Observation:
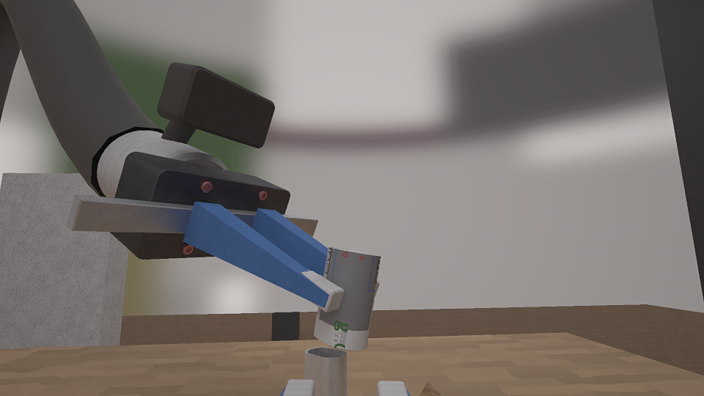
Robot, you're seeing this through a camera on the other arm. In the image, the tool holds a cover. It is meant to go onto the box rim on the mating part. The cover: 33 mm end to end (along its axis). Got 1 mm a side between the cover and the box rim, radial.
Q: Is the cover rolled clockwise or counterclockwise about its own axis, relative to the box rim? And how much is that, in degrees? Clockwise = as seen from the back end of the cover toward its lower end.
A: Clockwise, 11°
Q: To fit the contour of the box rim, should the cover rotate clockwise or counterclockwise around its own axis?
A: Counterclockwise
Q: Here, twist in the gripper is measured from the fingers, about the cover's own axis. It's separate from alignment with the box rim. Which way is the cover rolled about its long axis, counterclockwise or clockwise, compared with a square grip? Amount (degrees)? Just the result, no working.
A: Clockwise, 20°
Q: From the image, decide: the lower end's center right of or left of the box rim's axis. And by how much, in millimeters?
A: Right, 5.2 mm
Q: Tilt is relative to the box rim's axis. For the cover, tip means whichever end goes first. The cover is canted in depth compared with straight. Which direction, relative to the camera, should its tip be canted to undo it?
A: Toward the camera
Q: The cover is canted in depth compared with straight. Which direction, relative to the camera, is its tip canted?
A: Away from the camera
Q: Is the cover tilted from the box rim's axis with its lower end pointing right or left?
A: Left
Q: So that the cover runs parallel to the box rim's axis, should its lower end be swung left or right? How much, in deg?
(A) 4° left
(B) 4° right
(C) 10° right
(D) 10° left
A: C
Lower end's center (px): [339, 340]
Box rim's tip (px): [325, 352]
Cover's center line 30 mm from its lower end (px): [352, 260]
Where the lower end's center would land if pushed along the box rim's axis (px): [339, 351]
